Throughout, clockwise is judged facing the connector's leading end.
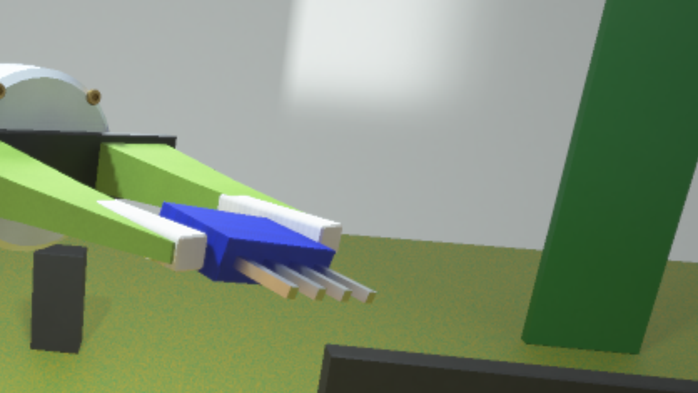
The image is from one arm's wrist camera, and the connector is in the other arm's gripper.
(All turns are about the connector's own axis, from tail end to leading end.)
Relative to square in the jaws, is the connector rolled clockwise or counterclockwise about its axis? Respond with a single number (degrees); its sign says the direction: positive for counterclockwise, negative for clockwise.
-8
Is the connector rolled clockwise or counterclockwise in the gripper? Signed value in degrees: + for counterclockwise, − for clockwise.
-8
